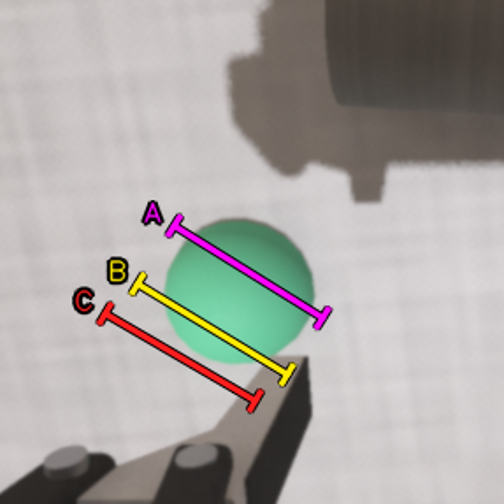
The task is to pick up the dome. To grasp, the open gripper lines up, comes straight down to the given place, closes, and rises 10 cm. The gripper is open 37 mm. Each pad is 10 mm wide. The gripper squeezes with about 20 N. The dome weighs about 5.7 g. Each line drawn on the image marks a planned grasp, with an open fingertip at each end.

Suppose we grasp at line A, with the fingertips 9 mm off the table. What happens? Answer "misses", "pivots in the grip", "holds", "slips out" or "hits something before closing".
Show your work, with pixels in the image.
Open fingertips: [174, 225] and [322, 317]
Way in: clear.
The fingers overlap it by 7 mm from their tips.
They meet a corner or a slope.
That's too steep for friction to hold.
Answer: slips out
